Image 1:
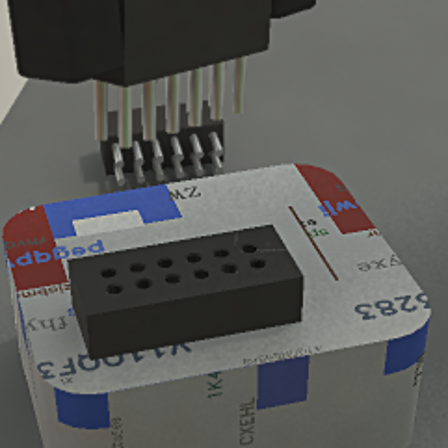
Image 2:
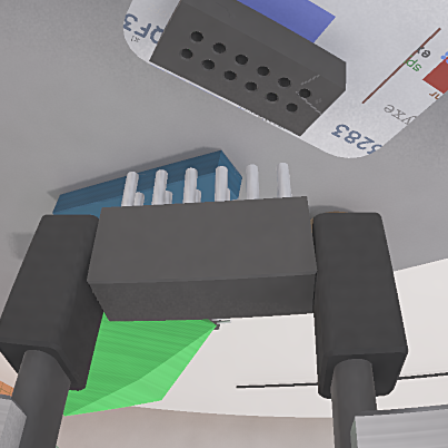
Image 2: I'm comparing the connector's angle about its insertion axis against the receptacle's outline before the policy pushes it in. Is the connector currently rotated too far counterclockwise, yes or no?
Yes.
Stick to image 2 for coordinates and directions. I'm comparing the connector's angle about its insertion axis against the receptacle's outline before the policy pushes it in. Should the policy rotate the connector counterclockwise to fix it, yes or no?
No.
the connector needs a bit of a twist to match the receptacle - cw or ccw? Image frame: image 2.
cw
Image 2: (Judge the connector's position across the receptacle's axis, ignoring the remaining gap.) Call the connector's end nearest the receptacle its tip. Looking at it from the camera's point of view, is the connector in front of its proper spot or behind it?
behind
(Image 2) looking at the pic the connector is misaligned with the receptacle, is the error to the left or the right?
to the left
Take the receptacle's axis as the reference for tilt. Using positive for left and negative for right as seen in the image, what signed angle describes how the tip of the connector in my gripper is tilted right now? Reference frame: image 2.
8°
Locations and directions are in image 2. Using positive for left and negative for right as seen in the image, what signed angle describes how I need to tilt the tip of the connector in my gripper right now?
-8°
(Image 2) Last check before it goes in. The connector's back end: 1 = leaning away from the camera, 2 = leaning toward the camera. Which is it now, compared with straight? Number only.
2
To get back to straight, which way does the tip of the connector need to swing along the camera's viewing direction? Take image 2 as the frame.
Toward the camera
